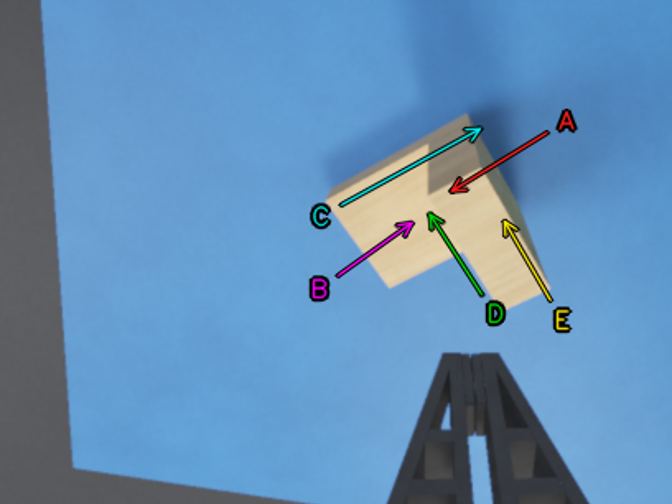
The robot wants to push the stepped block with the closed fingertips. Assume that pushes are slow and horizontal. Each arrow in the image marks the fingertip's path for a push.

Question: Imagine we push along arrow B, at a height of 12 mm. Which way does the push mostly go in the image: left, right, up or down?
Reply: right

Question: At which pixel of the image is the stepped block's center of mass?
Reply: [454, 207]

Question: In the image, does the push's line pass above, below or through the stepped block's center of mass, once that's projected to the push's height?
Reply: Through it

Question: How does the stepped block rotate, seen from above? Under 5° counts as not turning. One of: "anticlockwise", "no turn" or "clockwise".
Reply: no turn
